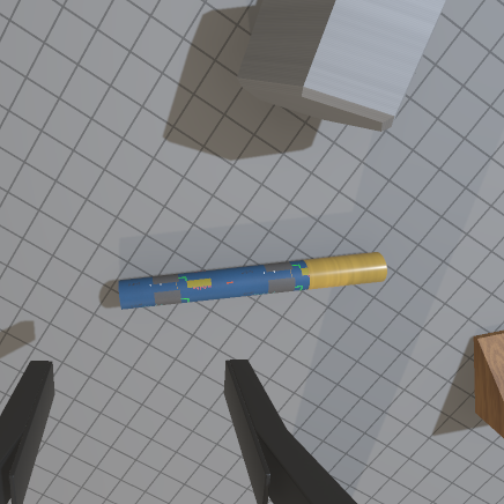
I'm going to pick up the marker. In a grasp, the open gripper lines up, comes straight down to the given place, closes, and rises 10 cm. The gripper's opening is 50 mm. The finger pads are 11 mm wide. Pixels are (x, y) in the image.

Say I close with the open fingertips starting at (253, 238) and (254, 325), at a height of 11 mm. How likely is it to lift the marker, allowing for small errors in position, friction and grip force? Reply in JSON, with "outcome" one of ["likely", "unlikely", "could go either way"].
{"outcome": "could go either way"}
